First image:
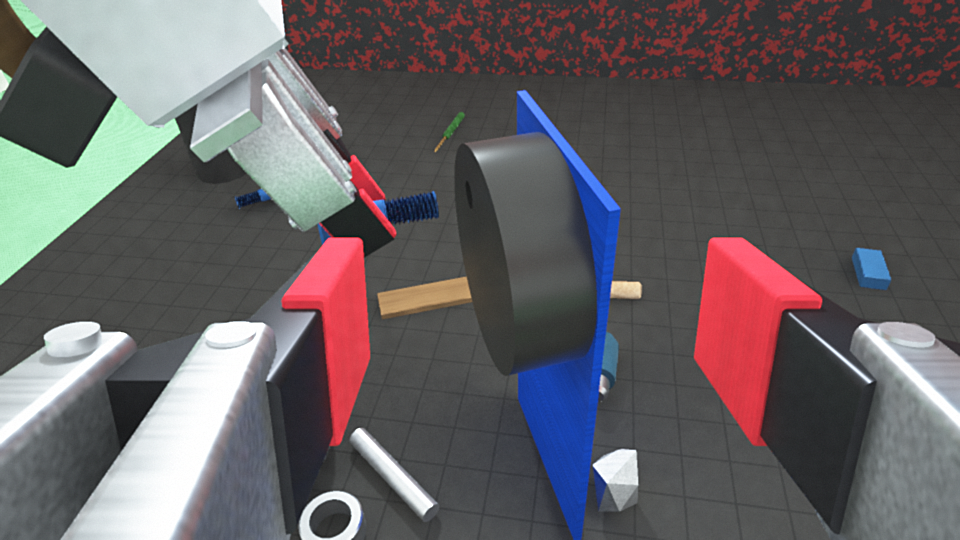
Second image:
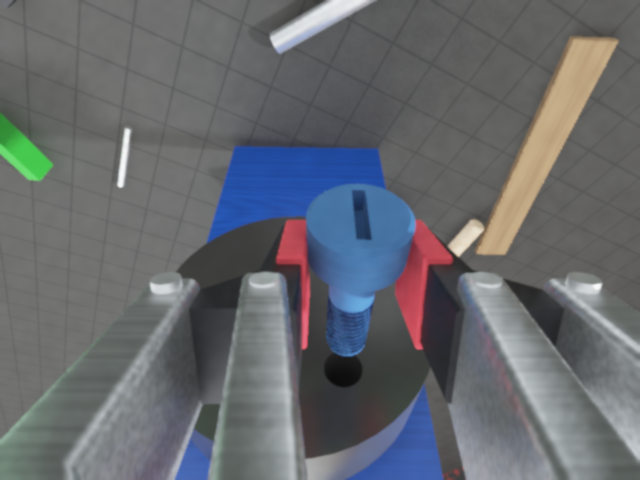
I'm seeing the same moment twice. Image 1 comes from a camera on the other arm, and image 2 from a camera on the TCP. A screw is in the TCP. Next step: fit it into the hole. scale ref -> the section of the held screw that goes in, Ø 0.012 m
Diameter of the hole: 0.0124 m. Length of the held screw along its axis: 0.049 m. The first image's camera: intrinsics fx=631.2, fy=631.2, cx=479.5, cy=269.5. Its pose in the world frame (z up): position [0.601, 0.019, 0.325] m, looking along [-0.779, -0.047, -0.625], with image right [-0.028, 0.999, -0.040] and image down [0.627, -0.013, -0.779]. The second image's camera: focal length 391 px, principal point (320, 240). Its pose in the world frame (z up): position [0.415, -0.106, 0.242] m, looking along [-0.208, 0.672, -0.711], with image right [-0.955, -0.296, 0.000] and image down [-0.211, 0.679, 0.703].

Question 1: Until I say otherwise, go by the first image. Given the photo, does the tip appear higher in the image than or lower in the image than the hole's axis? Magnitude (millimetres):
Lower, 1.7 mm

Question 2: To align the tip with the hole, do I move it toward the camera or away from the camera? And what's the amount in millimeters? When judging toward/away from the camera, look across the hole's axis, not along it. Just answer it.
Toward, 1.1 mm

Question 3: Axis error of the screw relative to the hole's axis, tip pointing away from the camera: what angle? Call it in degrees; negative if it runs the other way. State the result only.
0
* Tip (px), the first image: (436, 204)
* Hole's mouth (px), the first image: (469, 194)
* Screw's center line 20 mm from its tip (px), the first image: (389, 212)
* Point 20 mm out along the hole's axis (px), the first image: (422, 202)
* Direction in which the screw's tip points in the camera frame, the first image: [0.97, -0.19, 0.17]
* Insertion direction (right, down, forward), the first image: [0.97, -0.19, 0.17]
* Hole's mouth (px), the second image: (343, 368)
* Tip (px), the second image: (345, 338)
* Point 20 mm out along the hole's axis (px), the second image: (347, 334)
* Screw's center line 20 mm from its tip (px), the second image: (350, 297)
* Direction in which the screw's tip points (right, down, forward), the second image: [-0.02, 0.71, 0.70]
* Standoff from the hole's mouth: 14.4 mm
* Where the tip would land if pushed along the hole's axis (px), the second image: (342, 362)
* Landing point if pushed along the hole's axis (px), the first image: (469, 198)

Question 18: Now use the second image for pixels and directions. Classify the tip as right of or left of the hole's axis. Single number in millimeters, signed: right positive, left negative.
-0.3
